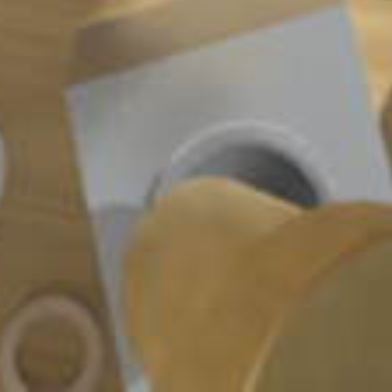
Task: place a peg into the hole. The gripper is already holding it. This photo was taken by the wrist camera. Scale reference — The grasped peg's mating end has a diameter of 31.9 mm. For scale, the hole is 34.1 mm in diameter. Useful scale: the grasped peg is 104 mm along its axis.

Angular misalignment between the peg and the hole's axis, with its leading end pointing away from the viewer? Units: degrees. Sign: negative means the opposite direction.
14
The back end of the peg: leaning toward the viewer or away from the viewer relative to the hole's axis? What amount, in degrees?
toward, 14°
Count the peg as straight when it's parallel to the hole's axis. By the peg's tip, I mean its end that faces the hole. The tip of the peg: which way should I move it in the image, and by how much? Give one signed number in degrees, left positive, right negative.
-11°
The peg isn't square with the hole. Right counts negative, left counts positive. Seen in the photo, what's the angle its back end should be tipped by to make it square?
11°
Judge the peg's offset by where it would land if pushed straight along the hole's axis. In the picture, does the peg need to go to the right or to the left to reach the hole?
It needs to go to the right.
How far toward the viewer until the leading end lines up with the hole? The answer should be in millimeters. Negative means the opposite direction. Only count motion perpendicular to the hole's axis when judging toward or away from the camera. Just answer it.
-8.7
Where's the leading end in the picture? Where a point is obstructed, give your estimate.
(208, 283)
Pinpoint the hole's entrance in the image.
(247, 240)
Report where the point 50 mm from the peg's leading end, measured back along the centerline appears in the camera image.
(283, 353)
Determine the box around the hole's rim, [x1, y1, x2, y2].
[165, 149, 328, 334]
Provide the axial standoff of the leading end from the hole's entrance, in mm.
31.0 mm
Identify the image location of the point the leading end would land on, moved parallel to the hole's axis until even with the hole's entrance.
(197, 205)
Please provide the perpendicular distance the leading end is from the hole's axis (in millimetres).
12.4 mm
